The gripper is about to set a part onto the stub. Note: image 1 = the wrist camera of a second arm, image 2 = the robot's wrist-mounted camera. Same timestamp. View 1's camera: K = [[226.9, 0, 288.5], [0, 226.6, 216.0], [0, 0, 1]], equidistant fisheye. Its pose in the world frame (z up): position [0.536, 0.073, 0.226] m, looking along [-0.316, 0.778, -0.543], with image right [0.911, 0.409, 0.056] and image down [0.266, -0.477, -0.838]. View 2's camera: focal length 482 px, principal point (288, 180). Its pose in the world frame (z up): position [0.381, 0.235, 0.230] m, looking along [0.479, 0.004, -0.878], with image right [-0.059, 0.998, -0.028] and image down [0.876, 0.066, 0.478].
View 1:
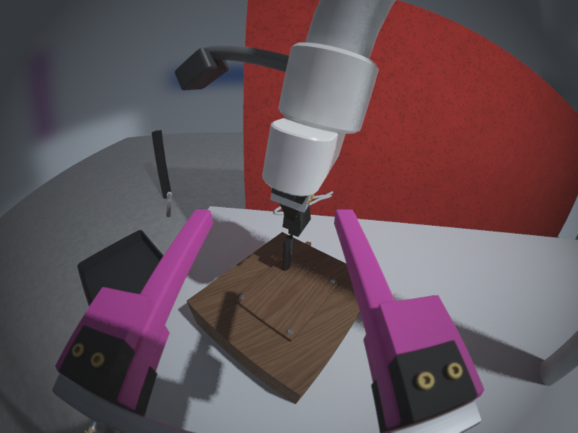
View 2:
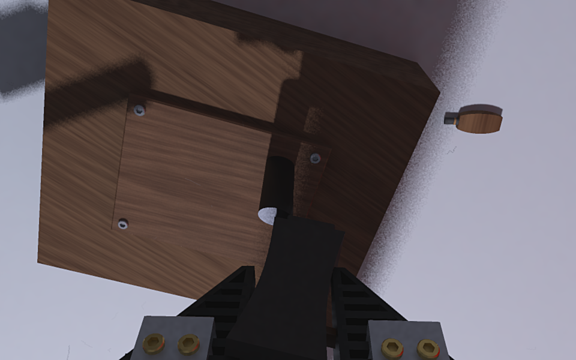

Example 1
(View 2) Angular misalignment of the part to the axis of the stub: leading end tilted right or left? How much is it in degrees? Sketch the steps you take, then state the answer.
Leading end at (309, 232)
50 mm back along its center line: (281, 338)
If it were straight, that would be at (311, 345)
The difference has a component of 29.7 px left
At about 3.93 px/mm, that's 29.7 / 3.93 = 7.6 mm
Its tail end leans asin(7.6 / 50) = 9° that way, so its leading end points right
Final answer: 9° right
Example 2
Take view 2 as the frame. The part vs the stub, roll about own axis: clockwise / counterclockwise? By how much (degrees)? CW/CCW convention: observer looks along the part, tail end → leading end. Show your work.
Across its leading end, its midline runs from (285, 227) to (332, 237)
Matched to the stub, that would run from (286, 224) to (331, 240)
So it's rolled about 8° counterclockwise
Final answer: 8° counterclockwise
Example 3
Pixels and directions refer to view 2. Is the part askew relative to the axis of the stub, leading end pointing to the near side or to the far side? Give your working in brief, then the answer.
If it were straight, the part would be seen about 35° from end-on
It's seen about 34° from end-on
Its tail end leans 35 - 34 = 1° to the near side, so its leading end points to the far side
Final answer: Far side
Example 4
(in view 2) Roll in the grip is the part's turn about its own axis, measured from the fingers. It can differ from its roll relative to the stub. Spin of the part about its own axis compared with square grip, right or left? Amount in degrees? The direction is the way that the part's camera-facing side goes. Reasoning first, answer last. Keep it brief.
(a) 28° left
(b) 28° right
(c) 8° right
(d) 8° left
Across its leading end, its midline runs from (285, 227) to (332, 237)
Square in the fingers, that would run from (285, 230) to (333, 235)
So it's rolled about 8° right
Final answer: c
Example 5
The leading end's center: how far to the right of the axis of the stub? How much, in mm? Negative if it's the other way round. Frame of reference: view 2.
11.9
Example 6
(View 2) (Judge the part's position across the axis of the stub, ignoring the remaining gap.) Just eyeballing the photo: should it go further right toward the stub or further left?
It should go further left.
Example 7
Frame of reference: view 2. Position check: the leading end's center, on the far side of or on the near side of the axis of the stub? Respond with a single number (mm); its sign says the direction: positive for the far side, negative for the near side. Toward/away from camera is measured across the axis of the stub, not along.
4.3
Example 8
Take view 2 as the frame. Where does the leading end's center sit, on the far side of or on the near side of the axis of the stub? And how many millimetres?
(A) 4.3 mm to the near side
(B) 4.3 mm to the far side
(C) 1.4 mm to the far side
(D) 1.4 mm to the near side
B
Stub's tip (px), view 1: (288, 238)
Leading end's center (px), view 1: (297, 230)
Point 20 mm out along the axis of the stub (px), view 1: (289, 220)
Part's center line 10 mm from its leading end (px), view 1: (296, 222)
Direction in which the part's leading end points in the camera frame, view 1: [0.03, 0.76, 0.65]
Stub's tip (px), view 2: (275, 217)
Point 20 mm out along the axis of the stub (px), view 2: (272, 252)
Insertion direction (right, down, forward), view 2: [0.03, -0.48, 0.88]
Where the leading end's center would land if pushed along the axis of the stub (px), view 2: (309, 228)
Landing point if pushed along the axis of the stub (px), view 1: (296, 232)
